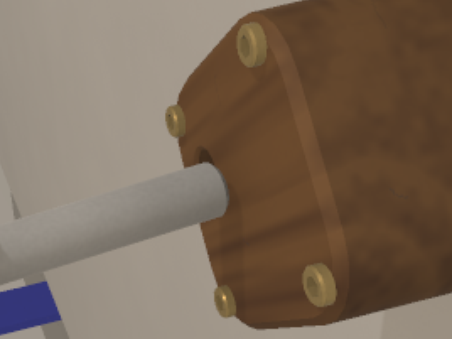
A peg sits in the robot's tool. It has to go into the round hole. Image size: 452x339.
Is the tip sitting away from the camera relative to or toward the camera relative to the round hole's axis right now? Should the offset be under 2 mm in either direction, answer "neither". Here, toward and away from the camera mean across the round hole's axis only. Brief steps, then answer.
Tip at (217, 188), round hole at (205, 176)
Gap along the axis ≈ 2.0 mm
Pushed straight in, it lands at (229, 185)
Its miss has a component of 21.5 px toward the camera
Scale that way ≈ 2.32 px/mm
Offset = 21.5 / 2.32 = 9.3 mm
=> toward

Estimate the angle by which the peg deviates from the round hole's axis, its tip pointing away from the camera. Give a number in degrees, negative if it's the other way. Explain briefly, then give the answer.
If it were straight, the peg would be seen about 70° from end-on
It's seen about 65° from end-on
Its tail end leans 70 - 65 = 5° toward the camera, so its tip points away from the camera
=> 5

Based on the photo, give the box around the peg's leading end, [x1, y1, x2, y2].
[206, 166, 229, 209]

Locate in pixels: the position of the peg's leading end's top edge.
(211, 166)

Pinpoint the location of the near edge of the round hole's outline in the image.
(215, 173)

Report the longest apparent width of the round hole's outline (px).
54 px

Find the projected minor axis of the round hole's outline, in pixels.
19 px

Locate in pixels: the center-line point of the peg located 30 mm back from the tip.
(32, 245)

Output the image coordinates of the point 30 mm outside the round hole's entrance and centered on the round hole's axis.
(28, 219)

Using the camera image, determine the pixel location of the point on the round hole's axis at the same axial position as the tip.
(194, 179)
